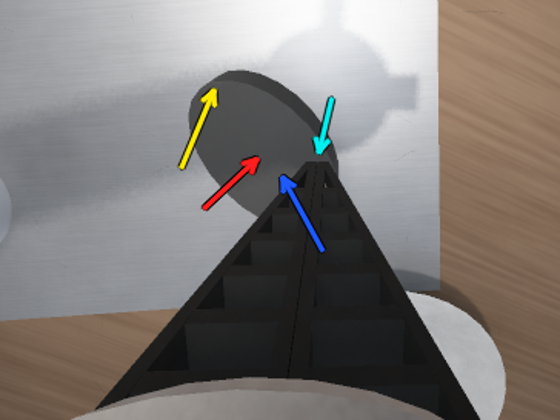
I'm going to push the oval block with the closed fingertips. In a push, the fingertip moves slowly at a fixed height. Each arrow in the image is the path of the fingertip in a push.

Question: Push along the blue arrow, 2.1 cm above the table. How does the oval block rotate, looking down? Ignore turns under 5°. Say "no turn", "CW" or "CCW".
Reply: no turn

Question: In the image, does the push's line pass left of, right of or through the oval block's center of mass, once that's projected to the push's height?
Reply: Through it

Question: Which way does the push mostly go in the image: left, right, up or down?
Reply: up
